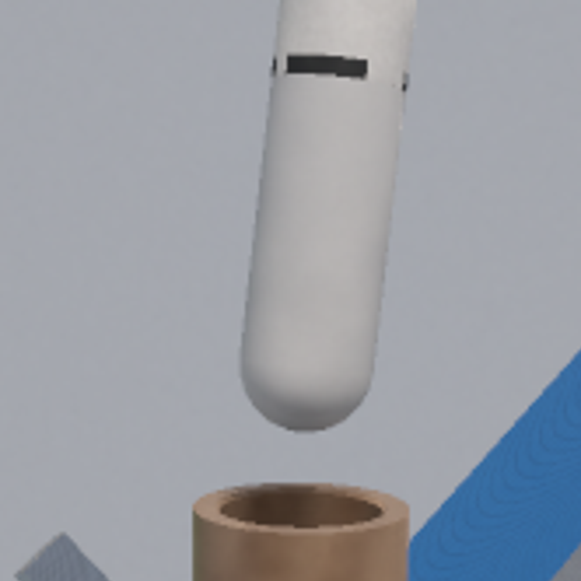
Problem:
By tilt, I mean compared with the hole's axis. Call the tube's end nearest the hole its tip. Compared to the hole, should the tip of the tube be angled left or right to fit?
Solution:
Right.
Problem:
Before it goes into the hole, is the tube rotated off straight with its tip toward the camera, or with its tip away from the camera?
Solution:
It's rotated with its tip toward the camera.
